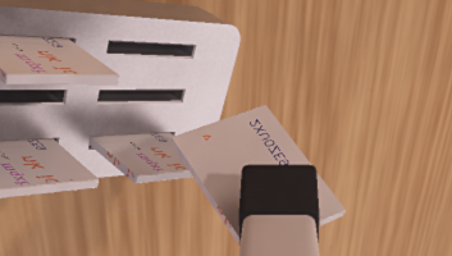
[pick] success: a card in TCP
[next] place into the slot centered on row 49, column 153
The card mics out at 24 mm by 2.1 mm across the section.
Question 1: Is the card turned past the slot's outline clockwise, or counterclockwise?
counterclockwise
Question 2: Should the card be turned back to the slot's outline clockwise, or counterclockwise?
clockwise
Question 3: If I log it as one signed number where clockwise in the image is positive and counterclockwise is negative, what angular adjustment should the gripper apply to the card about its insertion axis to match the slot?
21°
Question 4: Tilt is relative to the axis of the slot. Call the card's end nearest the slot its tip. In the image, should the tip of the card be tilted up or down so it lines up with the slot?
down
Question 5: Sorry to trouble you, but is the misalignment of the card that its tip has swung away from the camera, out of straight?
No
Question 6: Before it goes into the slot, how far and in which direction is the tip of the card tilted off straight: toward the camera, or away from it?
9° toward the camera
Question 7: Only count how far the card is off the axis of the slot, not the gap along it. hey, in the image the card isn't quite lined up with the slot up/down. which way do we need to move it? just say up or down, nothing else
up
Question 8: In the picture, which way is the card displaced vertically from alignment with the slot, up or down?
Down
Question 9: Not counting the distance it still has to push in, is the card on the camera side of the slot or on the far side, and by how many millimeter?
On the far side, 1.9 mm.
